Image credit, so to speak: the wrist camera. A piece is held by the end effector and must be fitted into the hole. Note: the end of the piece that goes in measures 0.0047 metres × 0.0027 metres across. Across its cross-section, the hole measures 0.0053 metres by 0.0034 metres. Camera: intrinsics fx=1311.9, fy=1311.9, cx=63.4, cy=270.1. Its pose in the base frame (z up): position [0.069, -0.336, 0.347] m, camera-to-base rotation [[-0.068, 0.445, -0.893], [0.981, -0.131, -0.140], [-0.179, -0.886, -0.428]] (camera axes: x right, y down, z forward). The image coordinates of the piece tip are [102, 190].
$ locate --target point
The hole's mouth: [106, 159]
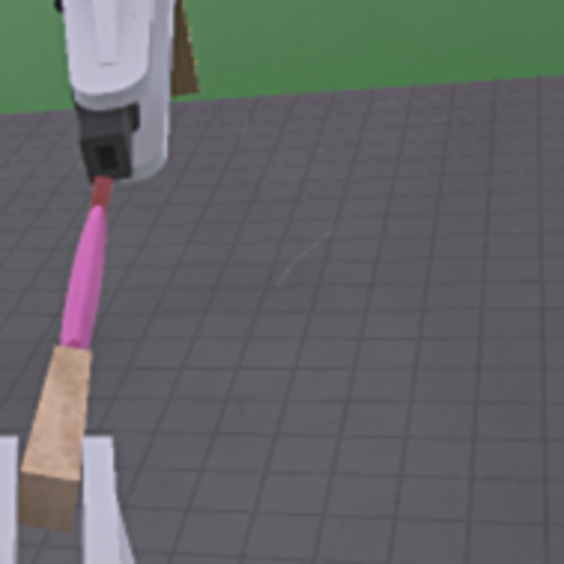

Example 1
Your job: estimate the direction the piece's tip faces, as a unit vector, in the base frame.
[-0.99, 0.06, 0.10]
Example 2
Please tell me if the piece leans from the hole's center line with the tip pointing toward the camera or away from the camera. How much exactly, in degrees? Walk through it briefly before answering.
Tip at [102, 190]
50 mm back along its center line: [65, 391]
If it were straight, that would be at [103, 438]
The difference has a component of 41.8 px toward the camera
At about 5.55 px/mm, that's 41.8 / 5.55 = 7.5 mm
Its back end leans asin(7.5 / 50) = 9° that way, so its tip points away from the camera
Answer: away, 9°
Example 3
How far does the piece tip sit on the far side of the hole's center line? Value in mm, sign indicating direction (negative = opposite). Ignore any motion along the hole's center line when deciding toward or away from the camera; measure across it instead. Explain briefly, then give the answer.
Tip at [102, 190], hole at [106, 159]
Gap along the axis ≈ 16.3 mm
Pushed straight in, it lands at [102, 128]
Its miss has a component of 30.8 px toward the camera
Scale that way ≈ 4.99 px/mm
Offset = 30.8 / 4.99 = 6.2 mm
Answer: -6.2
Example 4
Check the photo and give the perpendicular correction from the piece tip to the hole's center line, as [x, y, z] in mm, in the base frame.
[-1.6, -0.4, -6.0]
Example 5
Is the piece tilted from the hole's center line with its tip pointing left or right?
right
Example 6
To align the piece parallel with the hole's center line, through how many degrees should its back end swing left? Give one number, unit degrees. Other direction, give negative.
-5
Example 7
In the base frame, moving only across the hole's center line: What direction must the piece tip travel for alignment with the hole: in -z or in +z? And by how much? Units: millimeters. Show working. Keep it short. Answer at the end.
Move right ≈ 0.7 mm, along [-0.04, 0.99, -0.16]
Move away from the camera ≈ 6.2 mm, along [-0.26, -0.17, -0.95]
z: 0.7 × -0.16 + 6.2 × -0.95 = -6.0 mm
Answer: -z, 6.0 mm
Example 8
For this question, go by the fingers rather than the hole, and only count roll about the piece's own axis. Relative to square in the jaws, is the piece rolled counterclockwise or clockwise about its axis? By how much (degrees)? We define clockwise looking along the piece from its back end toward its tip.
Unclear from this view: somewhere between 27° clockwise and 5° counterclockwise. A closer look or another angle would help.
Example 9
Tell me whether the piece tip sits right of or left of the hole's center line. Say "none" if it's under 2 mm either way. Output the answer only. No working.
none
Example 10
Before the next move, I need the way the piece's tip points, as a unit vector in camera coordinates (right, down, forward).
[0.11, -0.54, 0.84]
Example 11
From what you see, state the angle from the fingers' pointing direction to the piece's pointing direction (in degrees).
13°
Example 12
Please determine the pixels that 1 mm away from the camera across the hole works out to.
4.9
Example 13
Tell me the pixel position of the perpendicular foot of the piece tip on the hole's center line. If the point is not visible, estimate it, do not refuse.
[106, 221]
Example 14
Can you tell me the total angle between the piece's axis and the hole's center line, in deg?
10°
